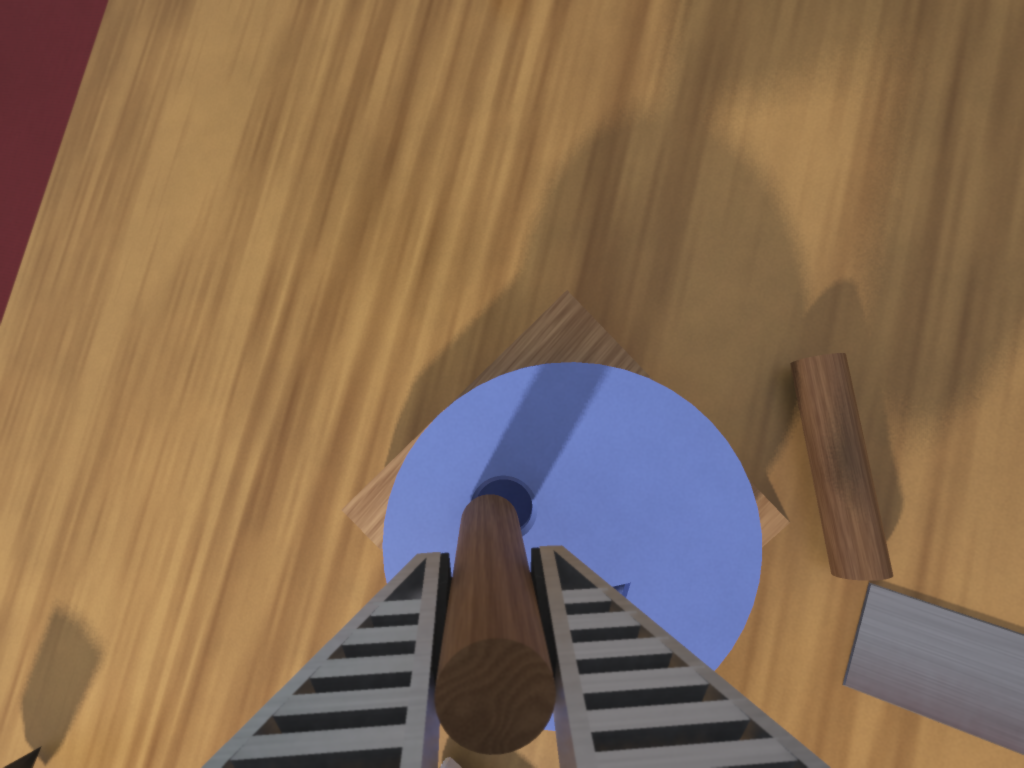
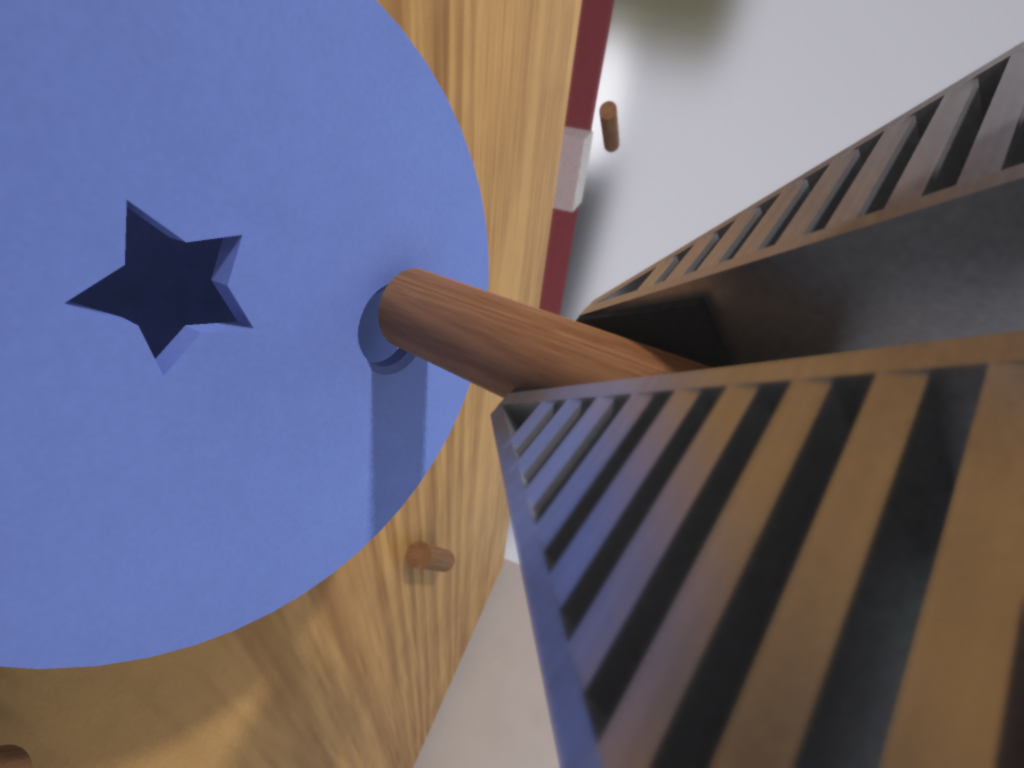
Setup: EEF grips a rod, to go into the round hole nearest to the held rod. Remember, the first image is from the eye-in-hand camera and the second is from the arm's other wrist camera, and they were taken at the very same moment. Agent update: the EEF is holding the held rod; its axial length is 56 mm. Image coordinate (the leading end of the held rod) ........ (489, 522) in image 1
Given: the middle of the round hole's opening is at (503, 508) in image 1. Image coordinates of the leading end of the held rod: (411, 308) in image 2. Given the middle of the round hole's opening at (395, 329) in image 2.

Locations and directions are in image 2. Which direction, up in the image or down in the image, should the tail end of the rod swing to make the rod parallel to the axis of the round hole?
Up

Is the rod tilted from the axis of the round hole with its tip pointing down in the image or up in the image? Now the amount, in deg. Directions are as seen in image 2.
Up, 4.0 degrees

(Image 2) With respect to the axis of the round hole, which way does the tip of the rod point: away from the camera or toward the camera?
Away

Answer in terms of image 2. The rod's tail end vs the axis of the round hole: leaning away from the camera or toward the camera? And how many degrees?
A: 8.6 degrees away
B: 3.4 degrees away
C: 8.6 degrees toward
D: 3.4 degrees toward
D

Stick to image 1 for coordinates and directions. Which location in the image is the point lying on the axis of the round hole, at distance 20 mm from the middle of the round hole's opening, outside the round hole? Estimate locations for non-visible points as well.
(498, 541)

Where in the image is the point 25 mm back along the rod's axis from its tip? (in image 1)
(491, 570)

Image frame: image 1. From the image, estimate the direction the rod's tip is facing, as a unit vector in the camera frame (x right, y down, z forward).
[-0.05, -0.06, 1.00]

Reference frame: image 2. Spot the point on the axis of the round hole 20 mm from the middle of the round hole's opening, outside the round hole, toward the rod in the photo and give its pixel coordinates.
(494, 363)

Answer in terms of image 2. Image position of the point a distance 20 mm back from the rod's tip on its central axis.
(507, 348)

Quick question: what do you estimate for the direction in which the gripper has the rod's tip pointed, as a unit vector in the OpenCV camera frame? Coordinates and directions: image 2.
[-0.77, -0.37, 0.52]

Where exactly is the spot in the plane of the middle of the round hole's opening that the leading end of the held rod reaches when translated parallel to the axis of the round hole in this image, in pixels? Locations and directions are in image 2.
(402, 306)

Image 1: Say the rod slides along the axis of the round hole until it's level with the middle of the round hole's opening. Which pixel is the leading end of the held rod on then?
(490, 519)
